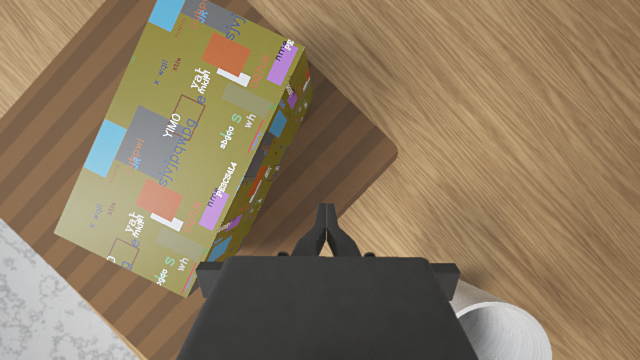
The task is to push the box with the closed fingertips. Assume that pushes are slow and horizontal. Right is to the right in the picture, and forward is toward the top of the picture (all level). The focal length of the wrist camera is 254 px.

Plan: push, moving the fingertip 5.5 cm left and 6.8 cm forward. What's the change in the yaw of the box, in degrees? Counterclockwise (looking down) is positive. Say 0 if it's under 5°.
18

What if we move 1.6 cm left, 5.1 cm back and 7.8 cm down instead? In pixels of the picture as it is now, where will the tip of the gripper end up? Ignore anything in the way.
(308, 252)

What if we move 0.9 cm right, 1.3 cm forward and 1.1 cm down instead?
(340, 188)

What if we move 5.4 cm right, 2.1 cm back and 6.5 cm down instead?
(387, 223)

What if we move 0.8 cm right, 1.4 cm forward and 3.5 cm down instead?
(336, 184)
